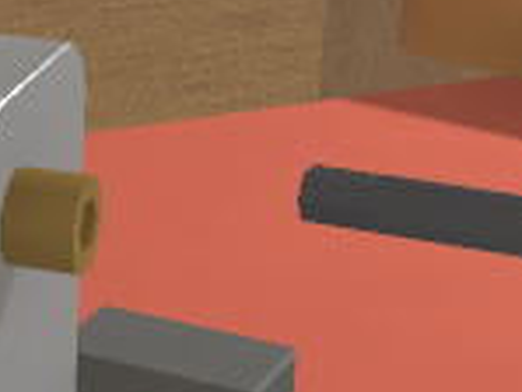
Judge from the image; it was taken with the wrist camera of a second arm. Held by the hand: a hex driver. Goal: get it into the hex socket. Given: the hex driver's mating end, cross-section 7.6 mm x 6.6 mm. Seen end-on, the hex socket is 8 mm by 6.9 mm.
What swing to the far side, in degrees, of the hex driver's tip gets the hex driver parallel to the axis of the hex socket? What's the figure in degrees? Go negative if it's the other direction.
-5

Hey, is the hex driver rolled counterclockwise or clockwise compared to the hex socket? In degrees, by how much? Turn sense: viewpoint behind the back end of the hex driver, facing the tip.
Hard to tell from this view: probably between 13° clockwise and 15° counterclockwise. A closer look or another angle would help.

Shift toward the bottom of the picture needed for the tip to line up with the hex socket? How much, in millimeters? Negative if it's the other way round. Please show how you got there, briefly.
Tip at [305, 192], hex socket at [87, 225]
Gap along the axis ≈ 28.4 mm
Pushed straight in, it lands at [92, 164]
Its miss has a component of 61.2 px toward the top of the picture
Scale that way ≈ 7.56 px/mm
Offset = 61.2 / 7.56 = 8.1 mm
=> 8.1
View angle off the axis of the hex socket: 75°
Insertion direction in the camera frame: [-0.95, -0.15, 0.27]
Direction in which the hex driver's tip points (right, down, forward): [-0.92, -0.18, 0.35]
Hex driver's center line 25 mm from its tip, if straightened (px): [503, 217]
